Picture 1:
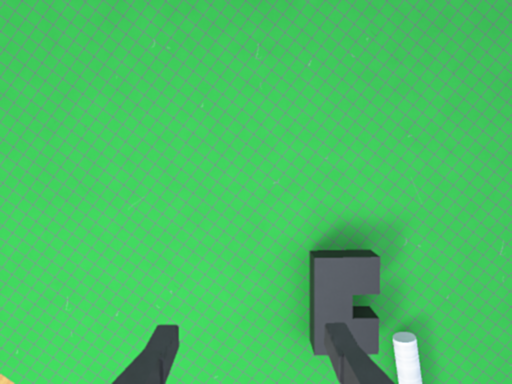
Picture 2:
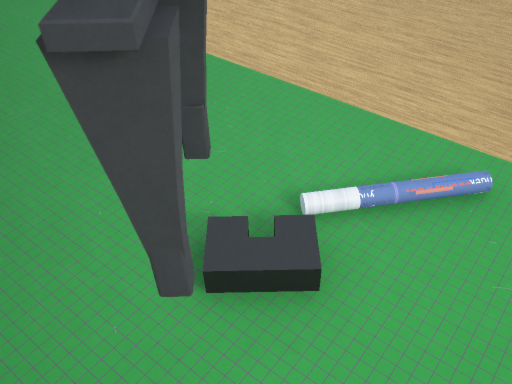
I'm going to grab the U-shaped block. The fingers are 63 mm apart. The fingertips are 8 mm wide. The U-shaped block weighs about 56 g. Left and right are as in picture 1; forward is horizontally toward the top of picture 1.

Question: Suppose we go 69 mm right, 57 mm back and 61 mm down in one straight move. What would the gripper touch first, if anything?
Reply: Nothing
